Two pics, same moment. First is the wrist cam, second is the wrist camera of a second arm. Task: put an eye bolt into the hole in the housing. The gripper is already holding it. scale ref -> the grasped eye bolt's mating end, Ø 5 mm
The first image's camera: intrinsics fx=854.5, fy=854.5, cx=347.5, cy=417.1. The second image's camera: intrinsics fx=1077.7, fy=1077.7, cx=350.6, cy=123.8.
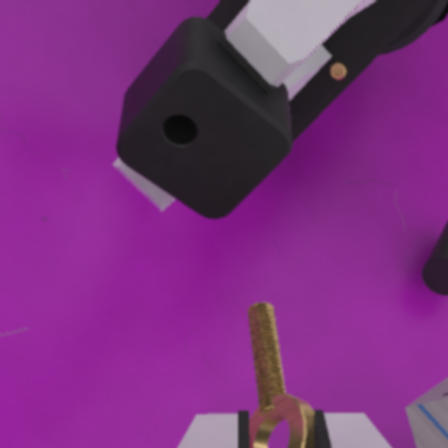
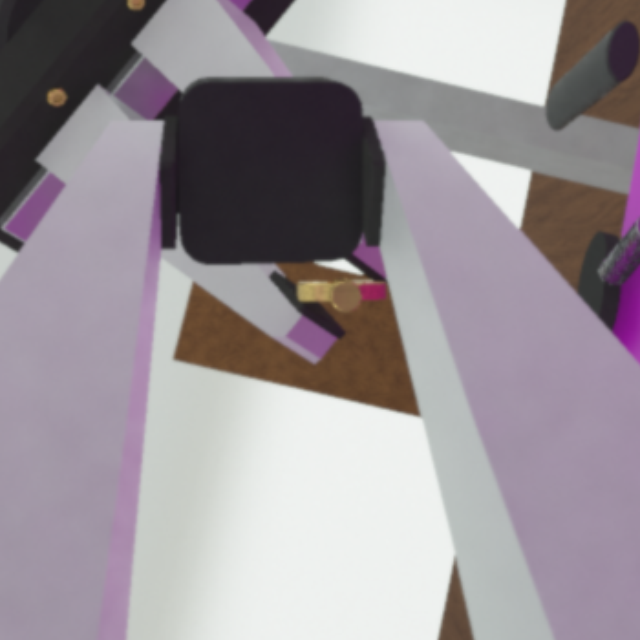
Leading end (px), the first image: (260, 309)
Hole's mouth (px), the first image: (180, 130)
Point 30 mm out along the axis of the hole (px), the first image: (171, 242)
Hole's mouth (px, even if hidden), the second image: (263, 122)
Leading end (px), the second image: (346, 296)
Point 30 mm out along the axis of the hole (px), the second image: (252, 108)
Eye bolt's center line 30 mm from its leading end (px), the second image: (341, 290)
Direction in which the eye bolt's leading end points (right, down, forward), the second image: [0.04, -0.12, -0.99]
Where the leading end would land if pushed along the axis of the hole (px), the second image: (357, 315)
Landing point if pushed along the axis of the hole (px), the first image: (259, 268)
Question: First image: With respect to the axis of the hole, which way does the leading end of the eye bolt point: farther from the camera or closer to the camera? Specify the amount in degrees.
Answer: Closer, 12.0°
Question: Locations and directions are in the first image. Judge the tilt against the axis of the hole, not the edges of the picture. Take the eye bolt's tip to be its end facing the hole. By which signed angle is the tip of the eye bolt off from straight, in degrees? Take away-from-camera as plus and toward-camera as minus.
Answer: -12.0°
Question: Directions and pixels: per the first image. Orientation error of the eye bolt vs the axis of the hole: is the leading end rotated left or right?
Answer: Left
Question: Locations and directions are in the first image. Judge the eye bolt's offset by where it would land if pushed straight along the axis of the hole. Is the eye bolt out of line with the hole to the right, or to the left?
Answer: right
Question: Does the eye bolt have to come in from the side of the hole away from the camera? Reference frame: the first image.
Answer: Yes
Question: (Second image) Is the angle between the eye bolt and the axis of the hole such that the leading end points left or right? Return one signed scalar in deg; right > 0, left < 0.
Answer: -6.1
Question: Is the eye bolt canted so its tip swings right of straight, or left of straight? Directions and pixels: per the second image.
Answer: Left
